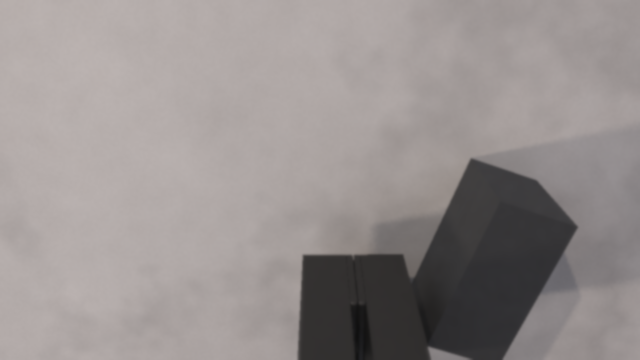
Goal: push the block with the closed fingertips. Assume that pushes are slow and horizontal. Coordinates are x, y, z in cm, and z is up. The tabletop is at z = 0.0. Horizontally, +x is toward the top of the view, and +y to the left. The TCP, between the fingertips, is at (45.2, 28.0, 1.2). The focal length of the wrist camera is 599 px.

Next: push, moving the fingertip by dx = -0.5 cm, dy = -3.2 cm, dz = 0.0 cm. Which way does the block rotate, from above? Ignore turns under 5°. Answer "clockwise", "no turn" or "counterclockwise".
counterclockwise
